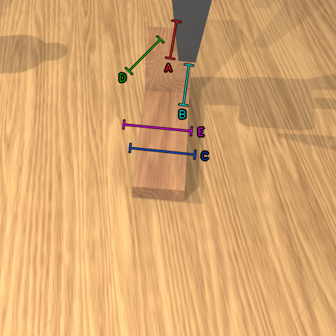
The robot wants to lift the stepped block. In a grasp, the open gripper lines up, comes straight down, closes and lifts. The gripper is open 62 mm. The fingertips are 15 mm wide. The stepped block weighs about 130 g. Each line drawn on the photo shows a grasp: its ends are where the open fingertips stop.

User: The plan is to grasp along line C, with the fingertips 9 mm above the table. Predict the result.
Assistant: It's held firmly, and lifts cleanly.
